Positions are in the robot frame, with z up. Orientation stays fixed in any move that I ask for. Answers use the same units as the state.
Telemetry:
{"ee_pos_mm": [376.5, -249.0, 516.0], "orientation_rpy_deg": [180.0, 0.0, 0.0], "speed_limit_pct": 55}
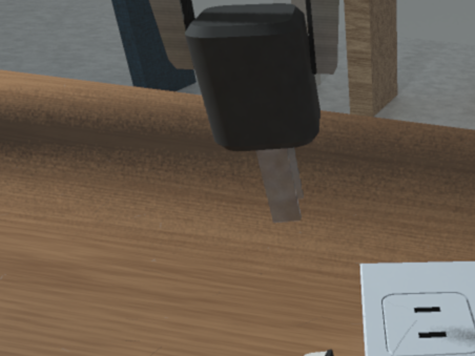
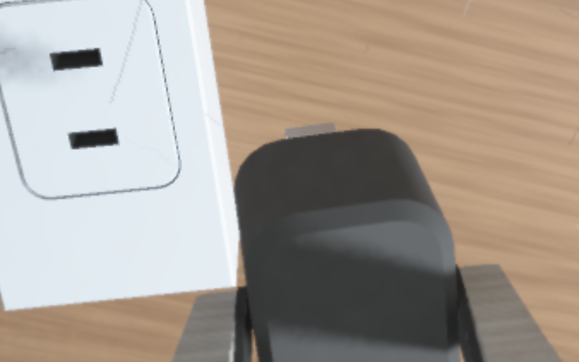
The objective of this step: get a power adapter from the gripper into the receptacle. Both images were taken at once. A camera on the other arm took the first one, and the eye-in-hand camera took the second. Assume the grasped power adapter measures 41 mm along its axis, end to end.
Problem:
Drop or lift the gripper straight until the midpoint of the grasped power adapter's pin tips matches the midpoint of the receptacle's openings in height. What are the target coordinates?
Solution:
[376.5, -249.0, 483.7]
